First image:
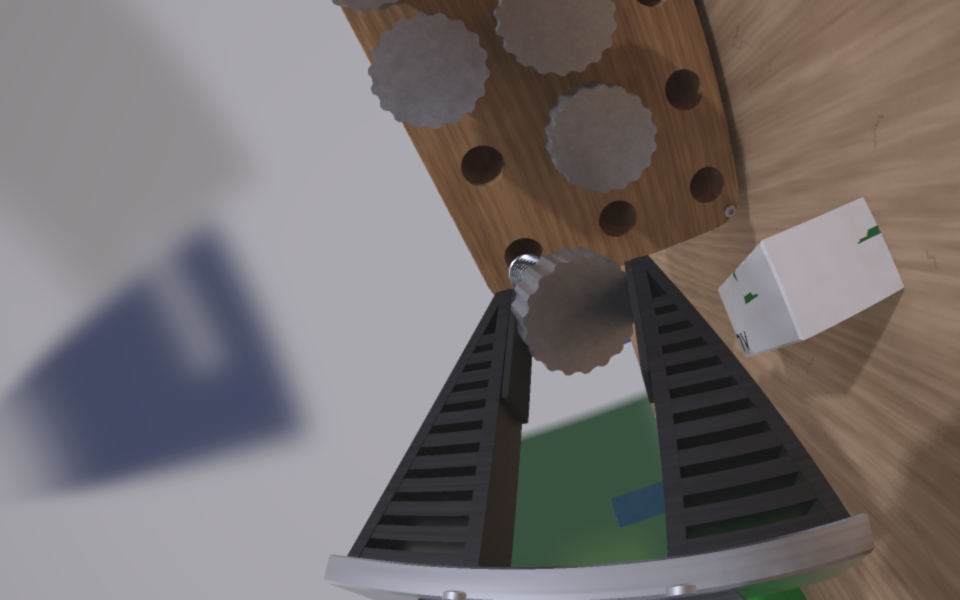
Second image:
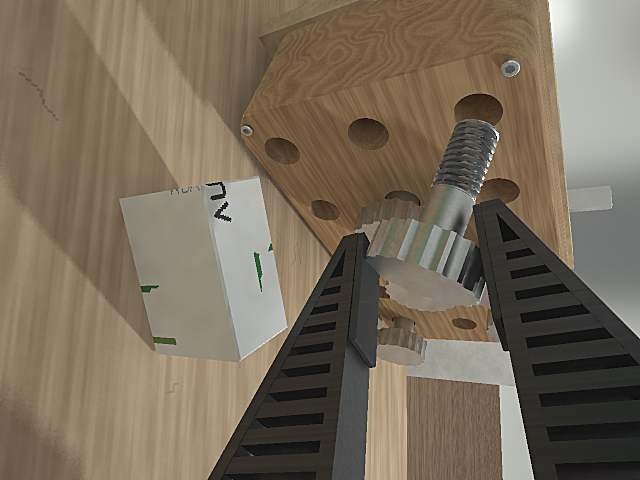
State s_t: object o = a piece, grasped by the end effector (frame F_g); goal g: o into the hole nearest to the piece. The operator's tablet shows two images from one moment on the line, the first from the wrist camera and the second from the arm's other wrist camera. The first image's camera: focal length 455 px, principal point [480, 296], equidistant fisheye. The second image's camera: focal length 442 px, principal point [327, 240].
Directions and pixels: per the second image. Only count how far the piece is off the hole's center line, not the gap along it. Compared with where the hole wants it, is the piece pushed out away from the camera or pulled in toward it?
Pulled in
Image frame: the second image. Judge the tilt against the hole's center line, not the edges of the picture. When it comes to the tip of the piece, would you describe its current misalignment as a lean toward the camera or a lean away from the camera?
Toward
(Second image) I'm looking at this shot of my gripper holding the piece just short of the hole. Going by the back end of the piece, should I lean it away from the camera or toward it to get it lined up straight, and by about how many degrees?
Toward the camera, 14°
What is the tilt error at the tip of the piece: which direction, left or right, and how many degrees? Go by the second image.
Right, 13°
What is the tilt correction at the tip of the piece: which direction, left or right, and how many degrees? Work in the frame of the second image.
Left, 13°
